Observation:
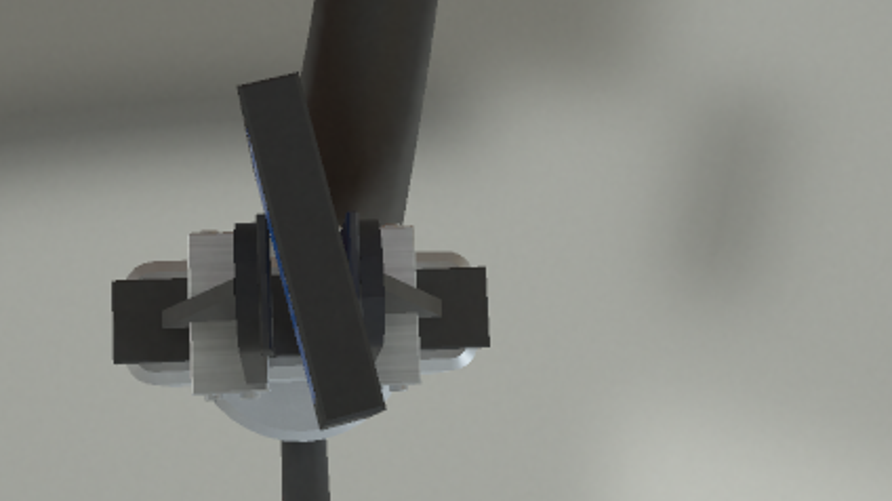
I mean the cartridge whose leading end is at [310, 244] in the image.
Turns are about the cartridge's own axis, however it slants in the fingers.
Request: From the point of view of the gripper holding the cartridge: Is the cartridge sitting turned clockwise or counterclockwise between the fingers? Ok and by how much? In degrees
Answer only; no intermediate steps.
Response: 12° clockwise
